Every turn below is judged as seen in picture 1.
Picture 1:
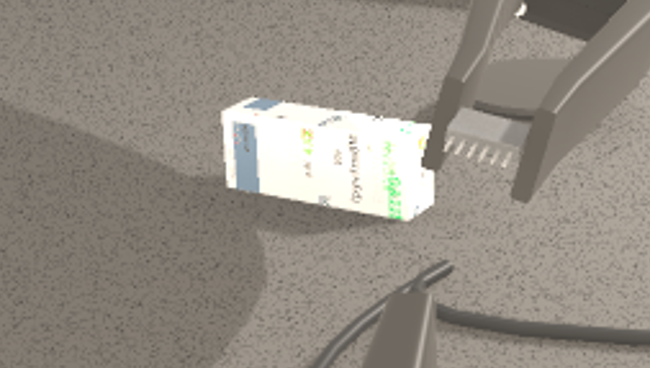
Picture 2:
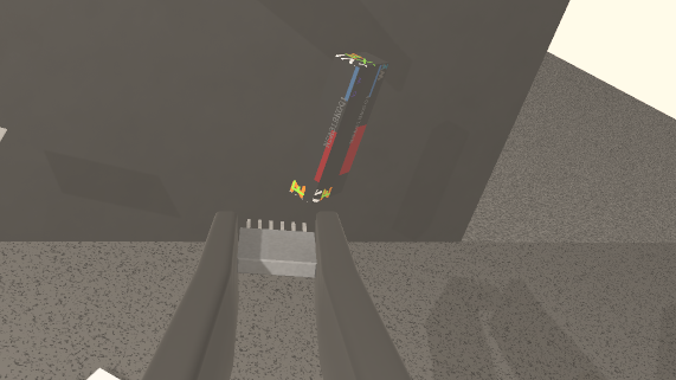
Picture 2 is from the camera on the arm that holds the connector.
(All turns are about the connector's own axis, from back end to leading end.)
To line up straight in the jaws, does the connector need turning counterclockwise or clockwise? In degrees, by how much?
4° clockwise
